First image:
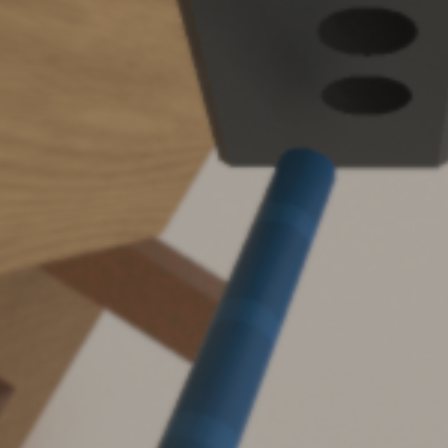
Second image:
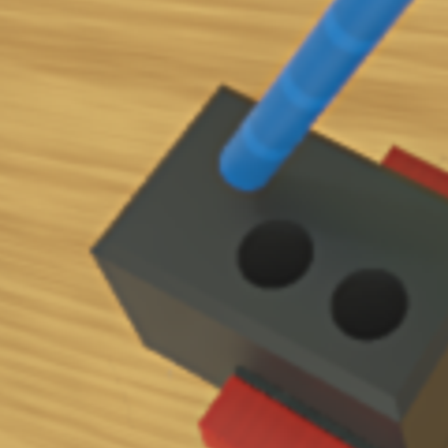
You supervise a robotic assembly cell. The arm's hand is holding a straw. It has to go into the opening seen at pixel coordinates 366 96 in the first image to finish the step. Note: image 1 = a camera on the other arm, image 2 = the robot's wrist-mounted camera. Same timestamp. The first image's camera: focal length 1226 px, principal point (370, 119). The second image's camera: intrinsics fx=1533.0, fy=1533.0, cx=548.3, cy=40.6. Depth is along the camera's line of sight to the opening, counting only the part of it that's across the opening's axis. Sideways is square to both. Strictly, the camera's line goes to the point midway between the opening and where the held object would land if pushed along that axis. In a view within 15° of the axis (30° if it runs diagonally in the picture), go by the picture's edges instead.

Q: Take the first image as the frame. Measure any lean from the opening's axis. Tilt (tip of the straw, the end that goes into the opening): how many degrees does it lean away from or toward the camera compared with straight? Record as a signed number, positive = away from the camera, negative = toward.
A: 25°
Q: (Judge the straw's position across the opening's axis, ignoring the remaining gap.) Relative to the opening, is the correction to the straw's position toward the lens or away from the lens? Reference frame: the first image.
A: Toward the lens
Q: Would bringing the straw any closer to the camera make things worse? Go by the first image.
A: No
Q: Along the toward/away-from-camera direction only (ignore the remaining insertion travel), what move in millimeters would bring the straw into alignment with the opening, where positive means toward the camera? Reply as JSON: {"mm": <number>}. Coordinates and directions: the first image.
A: {"mm": 9.5}
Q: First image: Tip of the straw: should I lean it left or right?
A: Left.
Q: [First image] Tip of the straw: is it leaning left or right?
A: Right.
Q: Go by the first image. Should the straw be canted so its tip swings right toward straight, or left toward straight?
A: Left
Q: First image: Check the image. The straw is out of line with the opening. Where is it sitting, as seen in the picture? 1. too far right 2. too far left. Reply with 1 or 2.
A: 2
